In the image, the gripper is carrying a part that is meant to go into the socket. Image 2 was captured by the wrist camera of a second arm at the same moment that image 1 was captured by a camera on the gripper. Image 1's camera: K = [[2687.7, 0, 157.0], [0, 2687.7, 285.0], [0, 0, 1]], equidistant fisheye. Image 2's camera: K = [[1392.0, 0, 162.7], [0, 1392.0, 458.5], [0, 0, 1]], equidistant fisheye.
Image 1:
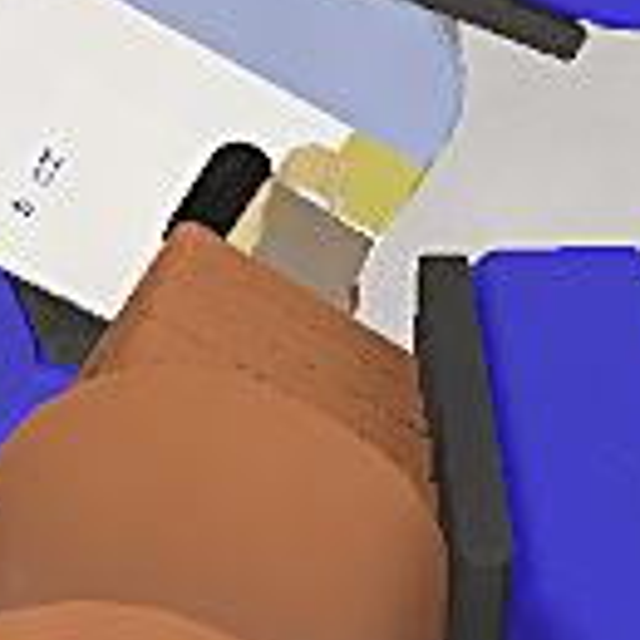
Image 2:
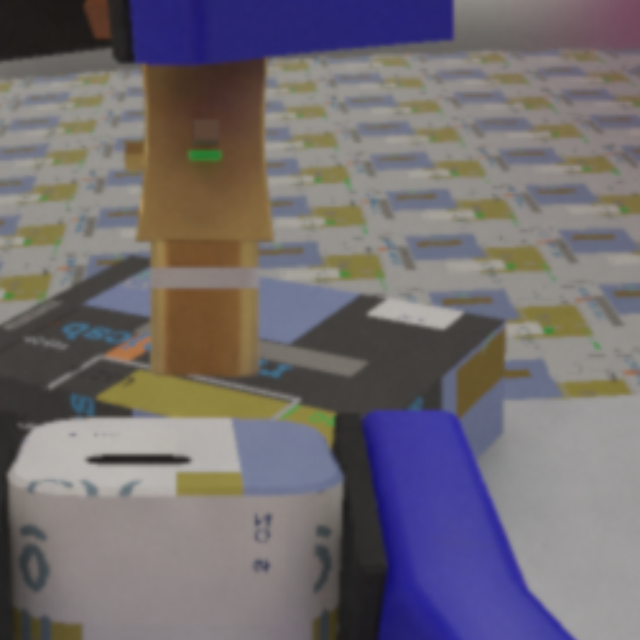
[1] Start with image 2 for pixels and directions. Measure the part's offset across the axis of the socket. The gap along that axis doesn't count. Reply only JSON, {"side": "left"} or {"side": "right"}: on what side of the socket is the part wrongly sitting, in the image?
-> {"side": "right"}

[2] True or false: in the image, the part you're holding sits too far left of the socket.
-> False

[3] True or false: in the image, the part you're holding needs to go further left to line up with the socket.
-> True

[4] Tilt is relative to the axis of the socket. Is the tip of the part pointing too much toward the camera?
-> Yes

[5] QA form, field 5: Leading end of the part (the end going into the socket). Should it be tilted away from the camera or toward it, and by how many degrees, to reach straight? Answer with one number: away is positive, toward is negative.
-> 6°

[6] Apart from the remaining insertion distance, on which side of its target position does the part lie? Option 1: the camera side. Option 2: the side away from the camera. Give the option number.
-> 1
